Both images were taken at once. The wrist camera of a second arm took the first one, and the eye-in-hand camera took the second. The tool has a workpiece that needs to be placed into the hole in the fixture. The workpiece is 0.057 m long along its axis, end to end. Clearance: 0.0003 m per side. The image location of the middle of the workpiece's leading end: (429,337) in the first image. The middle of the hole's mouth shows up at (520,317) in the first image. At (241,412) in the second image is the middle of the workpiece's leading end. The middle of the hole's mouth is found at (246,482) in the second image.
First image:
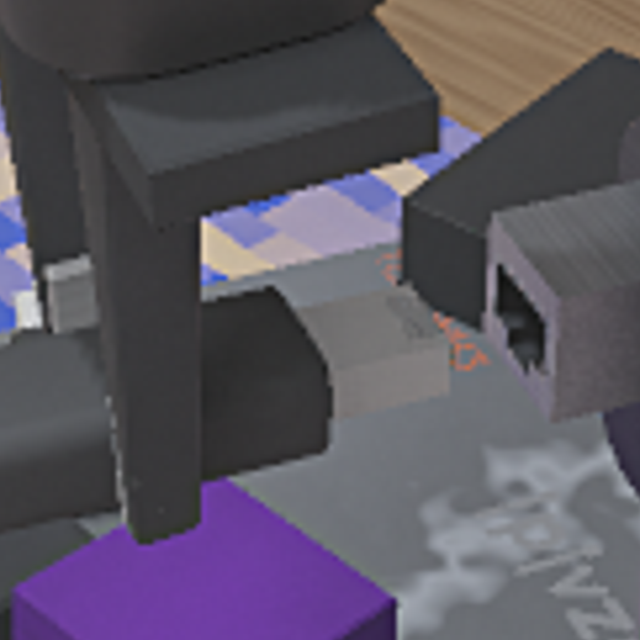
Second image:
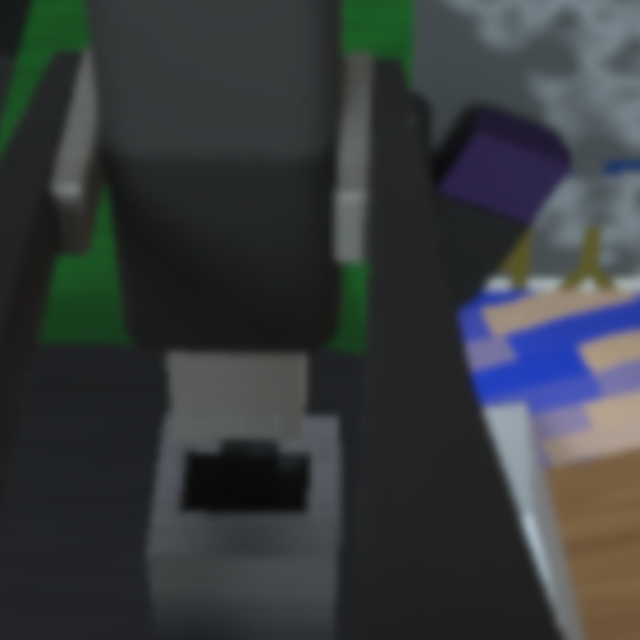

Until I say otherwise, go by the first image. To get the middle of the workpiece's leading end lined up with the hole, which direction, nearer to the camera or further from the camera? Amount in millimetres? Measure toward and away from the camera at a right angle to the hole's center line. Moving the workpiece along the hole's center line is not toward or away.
0 mm
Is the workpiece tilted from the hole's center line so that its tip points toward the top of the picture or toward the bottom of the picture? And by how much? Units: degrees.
0°
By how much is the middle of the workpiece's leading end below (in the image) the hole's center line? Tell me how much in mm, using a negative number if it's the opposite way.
0
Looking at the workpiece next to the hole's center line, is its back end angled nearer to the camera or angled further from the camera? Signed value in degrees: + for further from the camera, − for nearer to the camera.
0
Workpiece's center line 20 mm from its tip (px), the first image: (257,378)
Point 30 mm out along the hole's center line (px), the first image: (265,378)
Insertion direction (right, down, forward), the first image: [0.91, -0.16, 0.38]
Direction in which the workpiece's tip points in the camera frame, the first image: [0.91, -0.16, 0.38]
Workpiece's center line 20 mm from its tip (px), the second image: (232,261)
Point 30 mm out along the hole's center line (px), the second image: (233,266)
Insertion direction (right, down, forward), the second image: [-0.02, 0.76, 0.66]
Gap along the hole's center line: 11 mm
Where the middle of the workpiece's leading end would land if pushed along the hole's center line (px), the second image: (246,485)
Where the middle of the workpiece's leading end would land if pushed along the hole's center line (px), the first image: (520,315)
